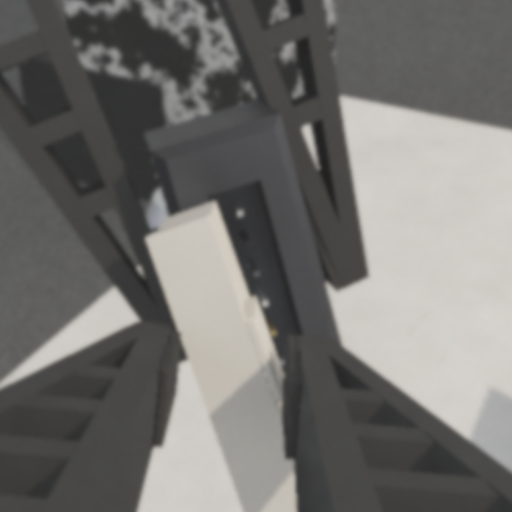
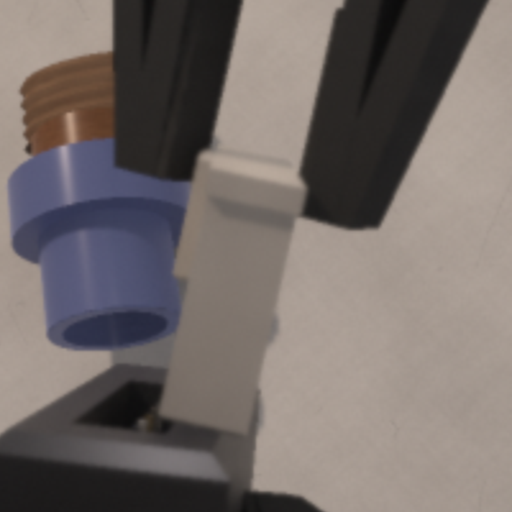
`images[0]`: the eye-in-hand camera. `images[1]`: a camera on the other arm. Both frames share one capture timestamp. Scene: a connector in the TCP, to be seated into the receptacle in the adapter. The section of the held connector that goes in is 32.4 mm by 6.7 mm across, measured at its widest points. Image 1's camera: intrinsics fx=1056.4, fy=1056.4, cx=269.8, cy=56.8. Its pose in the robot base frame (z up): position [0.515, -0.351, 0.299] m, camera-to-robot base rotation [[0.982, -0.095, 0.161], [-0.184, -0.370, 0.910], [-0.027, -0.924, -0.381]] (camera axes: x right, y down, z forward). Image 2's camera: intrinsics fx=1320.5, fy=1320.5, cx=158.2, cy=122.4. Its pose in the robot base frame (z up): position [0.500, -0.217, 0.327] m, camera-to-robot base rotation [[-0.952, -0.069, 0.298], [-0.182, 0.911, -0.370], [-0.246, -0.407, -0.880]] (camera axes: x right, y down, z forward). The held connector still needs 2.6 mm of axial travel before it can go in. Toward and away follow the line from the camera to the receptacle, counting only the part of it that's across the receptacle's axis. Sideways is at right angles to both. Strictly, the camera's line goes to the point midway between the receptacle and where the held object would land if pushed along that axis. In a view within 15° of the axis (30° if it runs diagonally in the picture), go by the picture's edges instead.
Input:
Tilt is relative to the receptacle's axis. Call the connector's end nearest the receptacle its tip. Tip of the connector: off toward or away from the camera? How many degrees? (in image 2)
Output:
Away, 7°
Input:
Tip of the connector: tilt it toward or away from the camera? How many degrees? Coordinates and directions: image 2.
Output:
Toward, 7°
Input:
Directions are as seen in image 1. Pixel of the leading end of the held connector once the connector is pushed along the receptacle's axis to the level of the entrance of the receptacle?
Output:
(230, 322)
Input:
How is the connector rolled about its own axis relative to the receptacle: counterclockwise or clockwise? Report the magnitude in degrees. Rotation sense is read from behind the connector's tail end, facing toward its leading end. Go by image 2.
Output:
counterclockwise, 4°
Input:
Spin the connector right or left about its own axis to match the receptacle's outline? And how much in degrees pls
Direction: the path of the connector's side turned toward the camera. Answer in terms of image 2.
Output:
left, 4°
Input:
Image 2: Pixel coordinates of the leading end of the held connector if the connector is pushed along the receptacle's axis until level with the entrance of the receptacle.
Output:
(204, 409)
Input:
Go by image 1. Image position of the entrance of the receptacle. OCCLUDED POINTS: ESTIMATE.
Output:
(267, 307)
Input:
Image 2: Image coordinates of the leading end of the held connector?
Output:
(207, 379)
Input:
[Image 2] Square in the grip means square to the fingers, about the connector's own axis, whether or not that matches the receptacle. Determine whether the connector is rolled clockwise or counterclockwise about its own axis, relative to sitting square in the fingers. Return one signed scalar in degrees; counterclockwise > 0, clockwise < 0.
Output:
25
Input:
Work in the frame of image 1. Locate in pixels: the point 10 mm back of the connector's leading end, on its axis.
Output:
(231, 350)
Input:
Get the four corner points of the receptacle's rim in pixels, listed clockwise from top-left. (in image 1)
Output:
(207, 195), (260, 179), (325, 414), (273, 431)
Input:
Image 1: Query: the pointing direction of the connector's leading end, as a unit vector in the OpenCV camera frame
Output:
[-0.01, 0.00, 1.00]
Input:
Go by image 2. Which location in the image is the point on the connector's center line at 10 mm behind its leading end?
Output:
(232, 266)
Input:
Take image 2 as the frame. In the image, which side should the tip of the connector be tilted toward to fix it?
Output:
Right
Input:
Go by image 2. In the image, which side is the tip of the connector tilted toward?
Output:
Left
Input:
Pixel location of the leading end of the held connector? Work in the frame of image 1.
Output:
(233, 329)
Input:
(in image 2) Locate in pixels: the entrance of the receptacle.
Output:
(145, 403)
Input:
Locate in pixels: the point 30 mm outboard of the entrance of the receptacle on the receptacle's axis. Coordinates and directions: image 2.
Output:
(178, 59)
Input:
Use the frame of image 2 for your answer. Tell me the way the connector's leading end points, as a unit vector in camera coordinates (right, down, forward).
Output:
[-0.21, 0.98, 0.05]
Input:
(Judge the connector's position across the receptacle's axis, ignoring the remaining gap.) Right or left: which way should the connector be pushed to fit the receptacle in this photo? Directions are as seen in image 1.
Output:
It should be pushed to the right.
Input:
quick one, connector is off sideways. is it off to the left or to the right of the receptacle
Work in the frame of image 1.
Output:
to the left
